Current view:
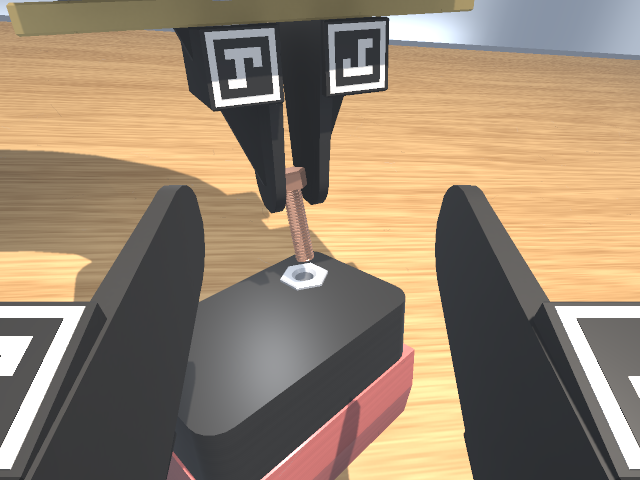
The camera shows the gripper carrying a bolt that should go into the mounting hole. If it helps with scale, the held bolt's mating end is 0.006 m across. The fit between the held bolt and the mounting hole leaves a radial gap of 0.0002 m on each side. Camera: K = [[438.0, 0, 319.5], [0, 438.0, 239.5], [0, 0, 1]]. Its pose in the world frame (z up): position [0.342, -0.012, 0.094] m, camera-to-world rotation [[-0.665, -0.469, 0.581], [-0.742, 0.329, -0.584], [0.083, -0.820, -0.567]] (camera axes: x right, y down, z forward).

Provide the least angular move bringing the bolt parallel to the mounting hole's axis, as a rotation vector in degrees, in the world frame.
[1, -9, 0]
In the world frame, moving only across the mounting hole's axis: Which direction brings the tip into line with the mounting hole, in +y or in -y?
-y
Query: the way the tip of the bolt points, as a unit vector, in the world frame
[-0.34, -0.03, -0.94]
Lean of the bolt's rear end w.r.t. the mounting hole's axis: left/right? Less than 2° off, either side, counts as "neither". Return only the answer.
Left
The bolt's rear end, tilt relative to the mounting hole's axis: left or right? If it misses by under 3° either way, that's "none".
Left
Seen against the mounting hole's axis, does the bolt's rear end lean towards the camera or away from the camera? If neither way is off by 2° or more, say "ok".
Away
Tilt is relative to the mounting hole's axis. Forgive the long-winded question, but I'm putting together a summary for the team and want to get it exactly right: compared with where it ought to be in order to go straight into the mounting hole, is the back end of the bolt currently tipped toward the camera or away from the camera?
Away
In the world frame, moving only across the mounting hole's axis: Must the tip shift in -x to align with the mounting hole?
No
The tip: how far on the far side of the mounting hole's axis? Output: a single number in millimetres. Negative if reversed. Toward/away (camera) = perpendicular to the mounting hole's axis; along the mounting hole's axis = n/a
-5.7
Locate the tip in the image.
(305, 258)
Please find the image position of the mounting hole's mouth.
(304, 274)
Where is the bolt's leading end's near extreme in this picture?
(305, 262)
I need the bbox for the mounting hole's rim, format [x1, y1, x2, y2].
[294, 269, 313, 279]
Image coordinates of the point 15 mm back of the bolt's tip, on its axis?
(296, 214)
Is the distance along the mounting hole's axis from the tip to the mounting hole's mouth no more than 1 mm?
No
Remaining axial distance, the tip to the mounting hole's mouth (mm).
9.3 mm
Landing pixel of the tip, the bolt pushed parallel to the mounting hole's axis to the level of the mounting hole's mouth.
(307, 283)
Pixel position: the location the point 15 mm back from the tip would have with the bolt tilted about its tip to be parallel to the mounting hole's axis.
(302, 215)
